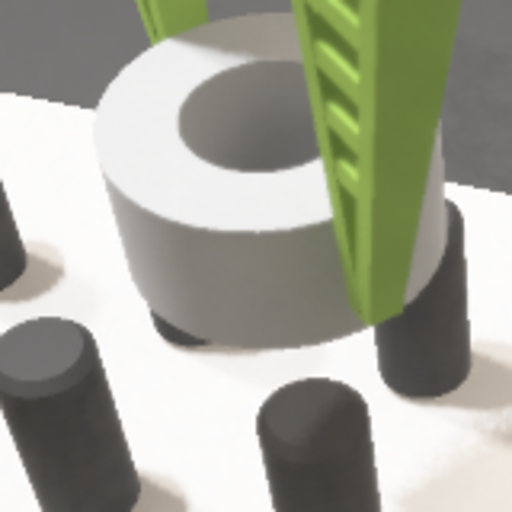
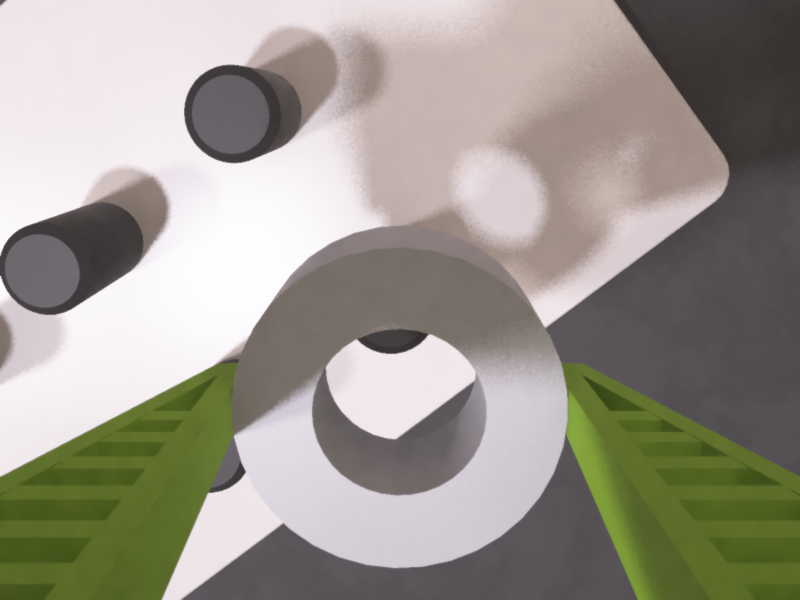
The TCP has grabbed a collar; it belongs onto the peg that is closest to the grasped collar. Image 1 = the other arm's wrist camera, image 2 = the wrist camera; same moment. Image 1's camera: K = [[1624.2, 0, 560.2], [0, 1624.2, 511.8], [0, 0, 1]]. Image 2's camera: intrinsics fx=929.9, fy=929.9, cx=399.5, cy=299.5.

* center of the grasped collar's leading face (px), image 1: (287, 236)
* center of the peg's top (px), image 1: (311, 411)
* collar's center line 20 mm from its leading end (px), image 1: (268, 124)
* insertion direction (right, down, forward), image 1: [-0.01, 0.61, 0.79]
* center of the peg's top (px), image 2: (390, 311)
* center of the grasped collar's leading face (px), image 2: (400, 368)
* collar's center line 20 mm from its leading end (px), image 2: (399, 409)
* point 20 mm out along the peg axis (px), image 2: (388, 336)
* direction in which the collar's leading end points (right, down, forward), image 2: [0.01, -0.21, 0.98]
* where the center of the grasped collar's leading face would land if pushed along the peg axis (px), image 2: (401, 311)
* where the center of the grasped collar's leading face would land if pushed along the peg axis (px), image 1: (318, 420)
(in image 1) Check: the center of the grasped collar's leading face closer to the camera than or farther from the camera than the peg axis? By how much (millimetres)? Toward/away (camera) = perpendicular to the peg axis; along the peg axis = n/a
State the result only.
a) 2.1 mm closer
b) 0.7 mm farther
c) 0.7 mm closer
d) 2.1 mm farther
a
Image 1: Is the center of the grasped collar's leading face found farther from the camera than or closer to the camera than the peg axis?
closer
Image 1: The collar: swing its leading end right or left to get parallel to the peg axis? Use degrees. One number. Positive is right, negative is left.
-0.2
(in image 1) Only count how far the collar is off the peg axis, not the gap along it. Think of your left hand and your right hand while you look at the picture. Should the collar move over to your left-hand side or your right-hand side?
It should move over to the left-hand side.
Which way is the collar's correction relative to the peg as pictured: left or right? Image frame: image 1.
Left
